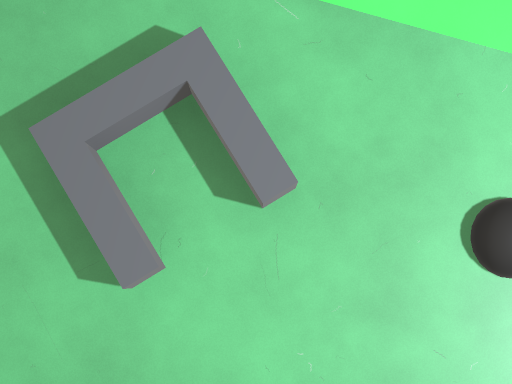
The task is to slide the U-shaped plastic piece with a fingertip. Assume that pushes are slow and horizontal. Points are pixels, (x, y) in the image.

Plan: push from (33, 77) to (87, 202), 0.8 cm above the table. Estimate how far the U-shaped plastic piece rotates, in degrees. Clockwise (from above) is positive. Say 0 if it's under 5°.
-32

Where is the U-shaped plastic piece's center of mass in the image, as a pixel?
(157, 144)
